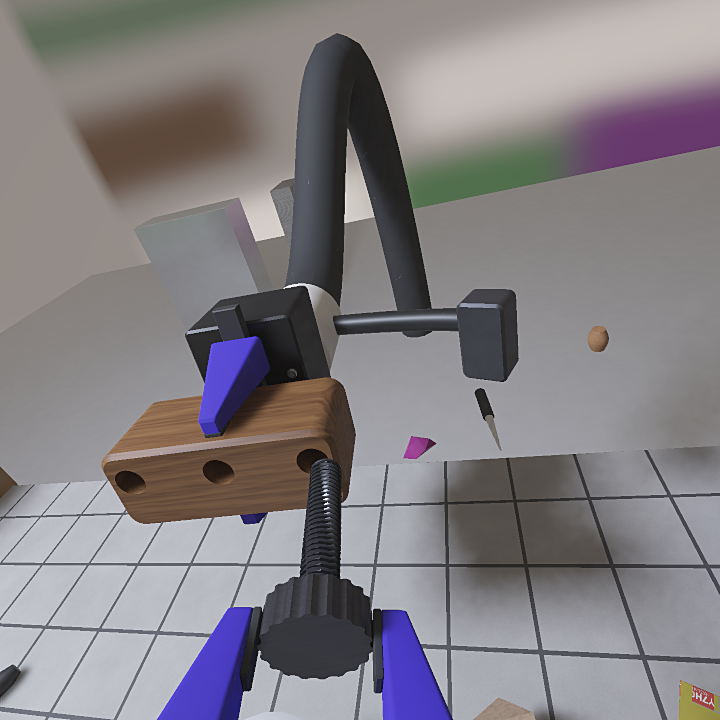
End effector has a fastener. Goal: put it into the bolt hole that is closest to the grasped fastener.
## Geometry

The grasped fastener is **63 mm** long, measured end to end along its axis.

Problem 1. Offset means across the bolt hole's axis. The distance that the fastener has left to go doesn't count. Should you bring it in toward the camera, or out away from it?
Out away from it
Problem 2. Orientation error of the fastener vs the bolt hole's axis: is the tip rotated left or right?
Left
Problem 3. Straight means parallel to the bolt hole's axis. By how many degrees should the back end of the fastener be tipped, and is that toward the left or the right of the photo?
5°, toward the left.
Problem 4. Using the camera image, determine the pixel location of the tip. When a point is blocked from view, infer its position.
[326, 469]
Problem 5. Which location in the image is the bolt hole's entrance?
[312, 461]
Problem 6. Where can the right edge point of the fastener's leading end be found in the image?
[341, 471]
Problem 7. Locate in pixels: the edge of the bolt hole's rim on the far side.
[310, 474]
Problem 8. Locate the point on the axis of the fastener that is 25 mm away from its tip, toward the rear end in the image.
[323, 523]
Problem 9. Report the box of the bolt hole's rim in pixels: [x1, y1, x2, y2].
[296, 448, 329, 474]
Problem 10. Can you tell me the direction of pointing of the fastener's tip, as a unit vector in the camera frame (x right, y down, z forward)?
[-0.03, -0.48, 0.88]
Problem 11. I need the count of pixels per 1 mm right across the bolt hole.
2.6
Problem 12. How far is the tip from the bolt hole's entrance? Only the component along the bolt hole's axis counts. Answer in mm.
5.7 mm
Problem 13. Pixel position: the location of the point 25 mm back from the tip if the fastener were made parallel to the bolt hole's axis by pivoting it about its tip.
[315, 522]
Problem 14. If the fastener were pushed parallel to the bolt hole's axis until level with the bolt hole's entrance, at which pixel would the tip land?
[328, 459]
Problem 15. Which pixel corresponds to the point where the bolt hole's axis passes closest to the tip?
[310, 471]
